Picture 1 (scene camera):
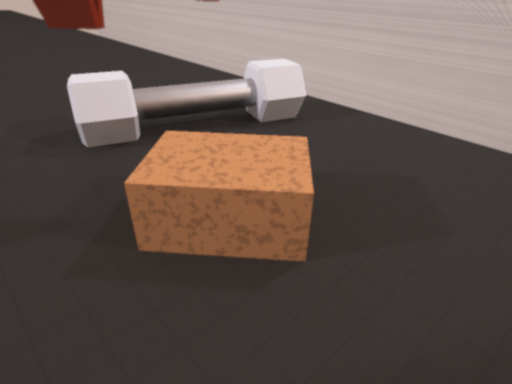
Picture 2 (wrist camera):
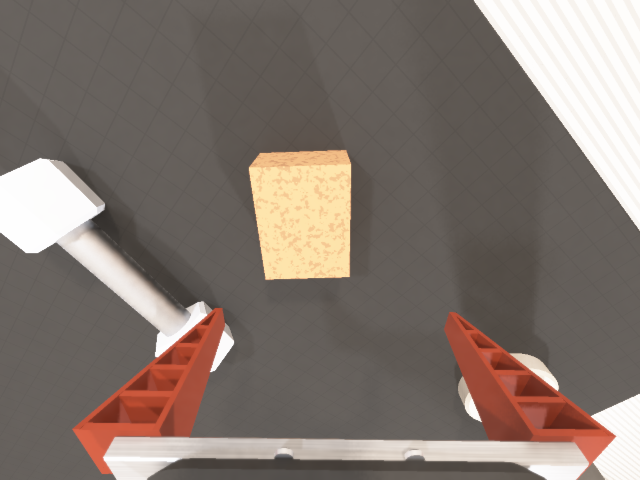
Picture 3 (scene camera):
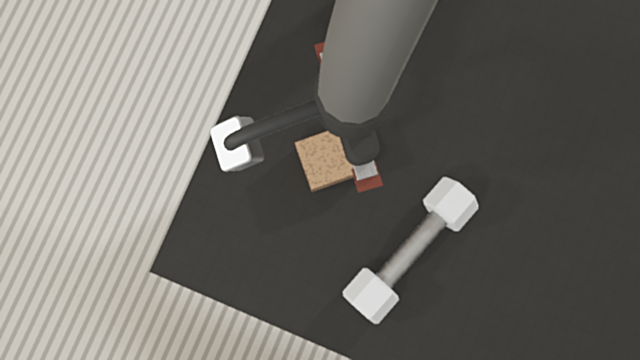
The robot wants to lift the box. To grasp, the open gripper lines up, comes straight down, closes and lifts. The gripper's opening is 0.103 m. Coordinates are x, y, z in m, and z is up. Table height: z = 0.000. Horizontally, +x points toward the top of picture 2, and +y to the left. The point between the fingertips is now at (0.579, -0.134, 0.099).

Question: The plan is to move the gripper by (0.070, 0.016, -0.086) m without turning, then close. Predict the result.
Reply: The fingers miss it, and close on air.
